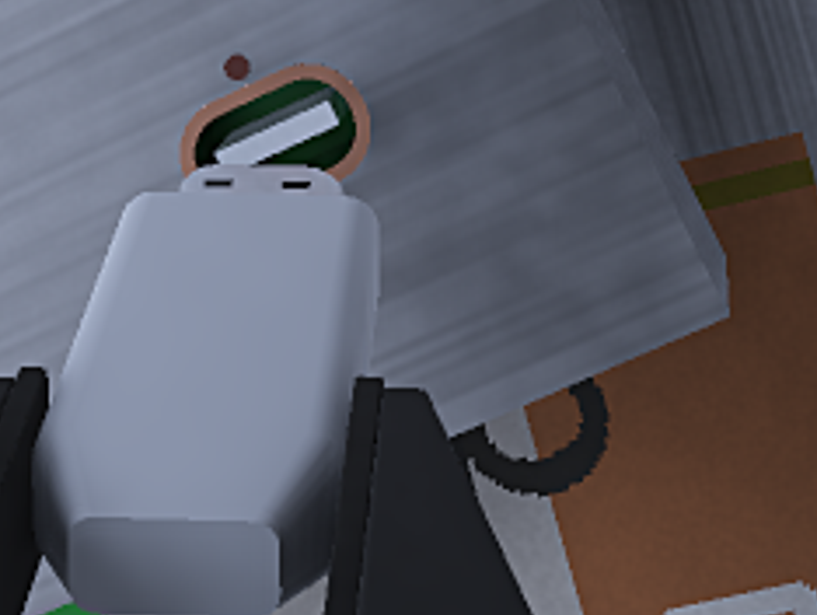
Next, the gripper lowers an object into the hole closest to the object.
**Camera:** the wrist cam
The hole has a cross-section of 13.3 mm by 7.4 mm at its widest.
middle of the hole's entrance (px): (274, 141)
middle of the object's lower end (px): (262, 206)
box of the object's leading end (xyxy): [177, 163, 347, 249]
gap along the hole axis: 10.0 mm
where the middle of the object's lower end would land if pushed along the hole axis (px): (287, 166)
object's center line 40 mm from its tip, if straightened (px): (121, 432)
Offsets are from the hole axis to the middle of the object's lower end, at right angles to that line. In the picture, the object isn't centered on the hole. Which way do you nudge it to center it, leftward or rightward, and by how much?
Leftward, 1.0 mm
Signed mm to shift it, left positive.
1.0 mm
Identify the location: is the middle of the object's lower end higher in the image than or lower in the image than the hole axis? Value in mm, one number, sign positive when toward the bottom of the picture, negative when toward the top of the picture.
1.9
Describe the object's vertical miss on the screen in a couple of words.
Too far down
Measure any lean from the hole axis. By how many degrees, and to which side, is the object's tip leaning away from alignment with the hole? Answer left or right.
5 degrees, left
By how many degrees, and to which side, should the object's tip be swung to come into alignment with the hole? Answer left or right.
5 degrees, right
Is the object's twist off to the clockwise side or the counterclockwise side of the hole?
clockwise
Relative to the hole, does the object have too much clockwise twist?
Yes.
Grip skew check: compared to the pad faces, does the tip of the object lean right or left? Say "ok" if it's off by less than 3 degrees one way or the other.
ok
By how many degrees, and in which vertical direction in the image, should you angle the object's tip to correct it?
9° down
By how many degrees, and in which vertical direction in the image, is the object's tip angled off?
9° up
